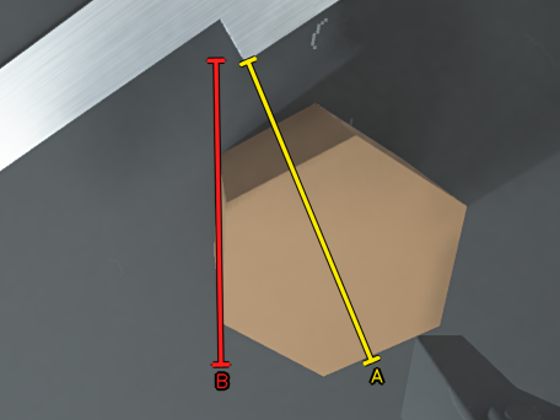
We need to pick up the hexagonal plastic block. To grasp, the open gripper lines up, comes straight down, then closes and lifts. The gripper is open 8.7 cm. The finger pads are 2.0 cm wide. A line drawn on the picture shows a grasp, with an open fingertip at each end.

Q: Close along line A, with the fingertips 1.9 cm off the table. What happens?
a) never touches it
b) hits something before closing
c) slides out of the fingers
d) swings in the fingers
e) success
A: e
